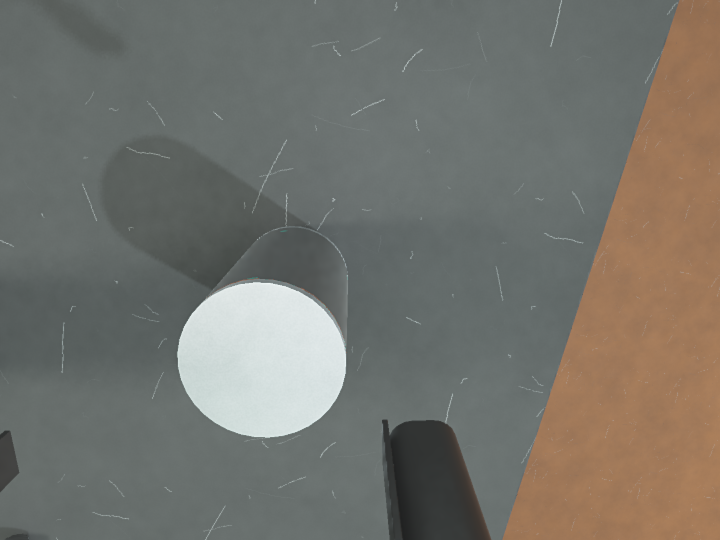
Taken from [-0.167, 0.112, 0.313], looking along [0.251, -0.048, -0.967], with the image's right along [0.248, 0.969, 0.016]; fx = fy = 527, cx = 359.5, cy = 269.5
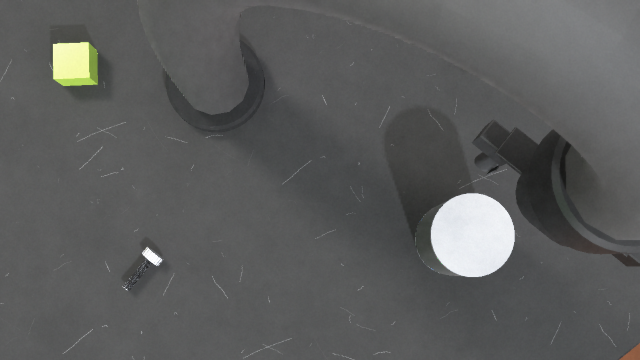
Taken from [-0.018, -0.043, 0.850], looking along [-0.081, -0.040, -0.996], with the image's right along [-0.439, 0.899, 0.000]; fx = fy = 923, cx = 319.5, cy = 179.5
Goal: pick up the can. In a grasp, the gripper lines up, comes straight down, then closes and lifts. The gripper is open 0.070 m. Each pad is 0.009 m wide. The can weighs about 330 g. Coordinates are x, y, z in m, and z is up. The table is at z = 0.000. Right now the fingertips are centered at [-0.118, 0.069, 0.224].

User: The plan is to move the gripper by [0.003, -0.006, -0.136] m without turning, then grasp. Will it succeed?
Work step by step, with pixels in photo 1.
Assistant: Open fingertips: [195, 280] and [353, 276]
Their height above the table: 0.088 m
Way in: clear.
The fingers overlap it by 0.034 m from their tips.
They meet a corner or a slope.
That's too steep for friction to hold.
Answer: No

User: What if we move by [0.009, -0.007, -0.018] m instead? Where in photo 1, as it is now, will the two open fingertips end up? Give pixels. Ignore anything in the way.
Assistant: [50, 444] and [355, 435]

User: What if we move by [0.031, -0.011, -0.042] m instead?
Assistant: [115, 466] and [363, 459]

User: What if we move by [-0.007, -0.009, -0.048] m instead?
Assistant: [83, 334] and [335, 327]

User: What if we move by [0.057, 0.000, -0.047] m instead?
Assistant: [187, 517] and [417, 510]

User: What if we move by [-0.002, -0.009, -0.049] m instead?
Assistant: [89, 348] and [338, 341]
